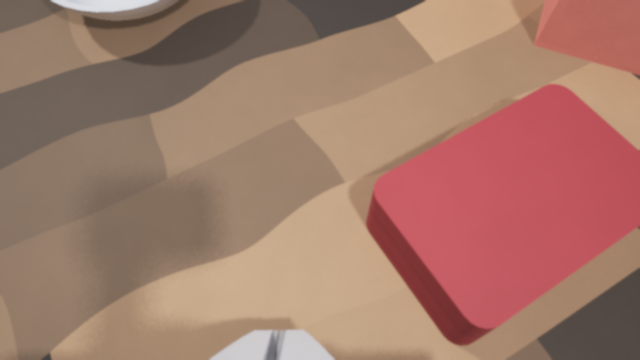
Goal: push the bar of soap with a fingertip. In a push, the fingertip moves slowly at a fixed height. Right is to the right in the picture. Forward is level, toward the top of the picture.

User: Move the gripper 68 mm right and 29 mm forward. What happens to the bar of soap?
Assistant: It slides, and turns counterclockwise by about 15° (seen from above).

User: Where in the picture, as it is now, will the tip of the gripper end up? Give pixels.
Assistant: (492, 254)

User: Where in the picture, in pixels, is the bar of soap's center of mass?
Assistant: (510, 206)

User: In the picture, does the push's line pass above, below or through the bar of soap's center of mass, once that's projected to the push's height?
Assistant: Below it

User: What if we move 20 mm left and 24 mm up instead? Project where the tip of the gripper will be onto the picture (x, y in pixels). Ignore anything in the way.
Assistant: (191, 332)

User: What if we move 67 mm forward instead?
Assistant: (287, 154)
